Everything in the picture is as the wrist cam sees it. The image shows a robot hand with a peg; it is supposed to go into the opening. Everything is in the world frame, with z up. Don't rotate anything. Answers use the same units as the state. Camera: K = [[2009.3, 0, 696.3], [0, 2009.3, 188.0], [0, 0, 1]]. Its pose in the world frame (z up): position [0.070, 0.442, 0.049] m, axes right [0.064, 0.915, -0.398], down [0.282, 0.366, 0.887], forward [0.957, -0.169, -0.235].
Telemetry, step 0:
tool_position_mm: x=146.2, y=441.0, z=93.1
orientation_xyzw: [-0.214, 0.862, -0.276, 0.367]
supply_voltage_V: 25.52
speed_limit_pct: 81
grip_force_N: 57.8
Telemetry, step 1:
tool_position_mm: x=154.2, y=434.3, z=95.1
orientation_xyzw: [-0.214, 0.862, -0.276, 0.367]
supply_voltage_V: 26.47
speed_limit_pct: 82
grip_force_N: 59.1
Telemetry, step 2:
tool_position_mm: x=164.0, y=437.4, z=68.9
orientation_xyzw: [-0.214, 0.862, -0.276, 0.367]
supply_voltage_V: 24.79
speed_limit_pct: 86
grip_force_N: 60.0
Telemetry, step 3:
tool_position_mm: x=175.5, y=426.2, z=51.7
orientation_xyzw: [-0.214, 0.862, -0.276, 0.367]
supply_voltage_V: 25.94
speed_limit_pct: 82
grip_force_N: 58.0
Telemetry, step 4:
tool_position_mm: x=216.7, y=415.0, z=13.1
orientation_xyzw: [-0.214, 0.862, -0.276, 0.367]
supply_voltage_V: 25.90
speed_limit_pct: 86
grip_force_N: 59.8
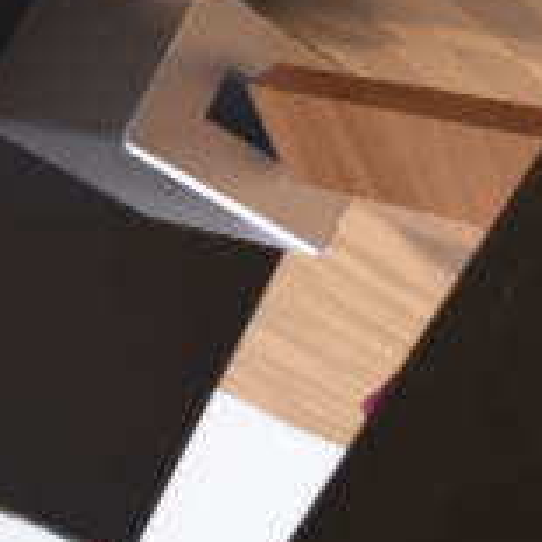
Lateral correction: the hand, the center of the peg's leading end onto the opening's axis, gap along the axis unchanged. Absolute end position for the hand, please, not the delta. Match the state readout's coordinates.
x=216.7, y=415.0, z=13.4
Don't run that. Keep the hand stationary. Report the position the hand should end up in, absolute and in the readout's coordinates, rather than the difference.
x=216.7, y=415.0, z=13.1
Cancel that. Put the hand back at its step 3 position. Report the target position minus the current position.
x=-41.2, y=11.2, z=38.6
